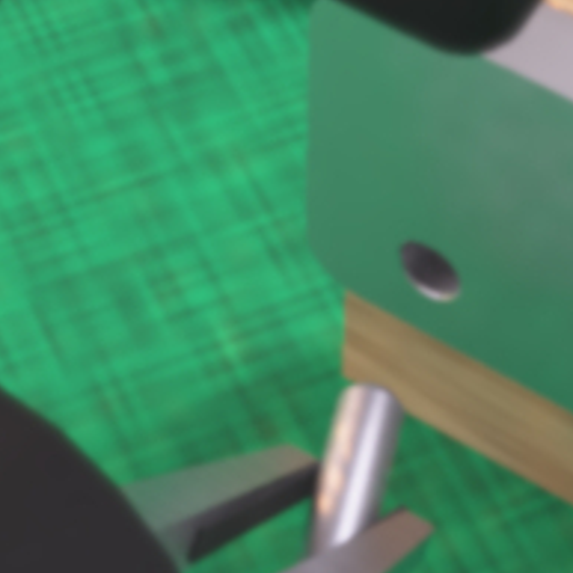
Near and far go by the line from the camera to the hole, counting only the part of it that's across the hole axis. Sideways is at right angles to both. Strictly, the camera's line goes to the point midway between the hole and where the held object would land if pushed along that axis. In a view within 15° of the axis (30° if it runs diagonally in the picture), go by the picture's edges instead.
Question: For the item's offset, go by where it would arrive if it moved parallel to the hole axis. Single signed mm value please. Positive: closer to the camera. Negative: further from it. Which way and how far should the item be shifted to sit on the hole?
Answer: 1
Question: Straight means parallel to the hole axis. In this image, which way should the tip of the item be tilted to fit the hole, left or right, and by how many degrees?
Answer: Right, 21 degrees
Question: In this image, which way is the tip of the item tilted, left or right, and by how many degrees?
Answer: Left, 21 degrees
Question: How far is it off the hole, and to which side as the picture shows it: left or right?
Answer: 4 mm to the right
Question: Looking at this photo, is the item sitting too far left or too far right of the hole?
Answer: It's sitting too far right.
